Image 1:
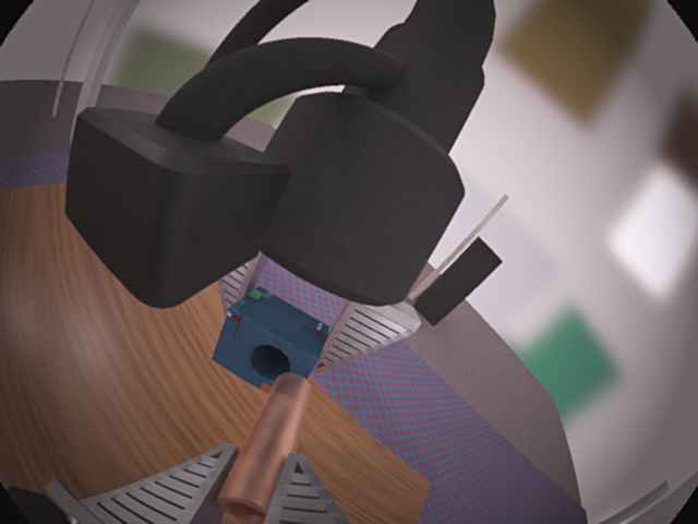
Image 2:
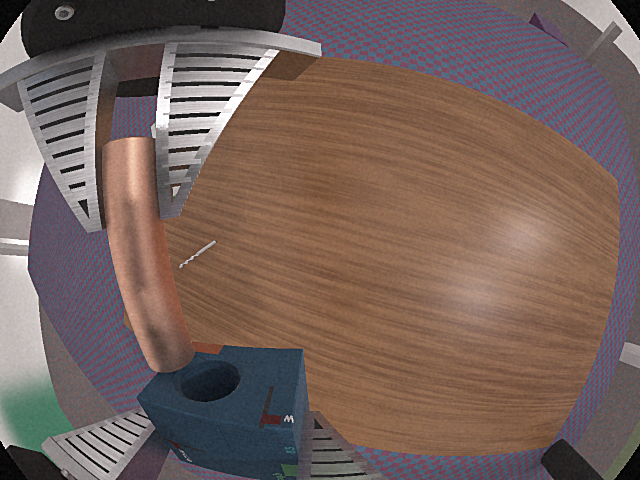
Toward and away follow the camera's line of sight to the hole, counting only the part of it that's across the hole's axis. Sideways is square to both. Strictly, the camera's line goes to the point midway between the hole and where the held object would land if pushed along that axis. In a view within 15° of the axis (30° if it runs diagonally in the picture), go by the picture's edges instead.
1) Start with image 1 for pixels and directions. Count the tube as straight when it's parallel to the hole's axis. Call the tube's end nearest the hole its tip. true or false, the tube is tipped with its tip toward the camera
false
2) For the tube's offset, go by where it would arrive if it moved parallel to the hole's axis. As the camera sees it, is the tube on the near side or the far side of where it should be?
the far side
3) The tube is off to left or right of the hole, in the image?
Right
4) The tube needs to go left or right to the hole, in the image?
Left
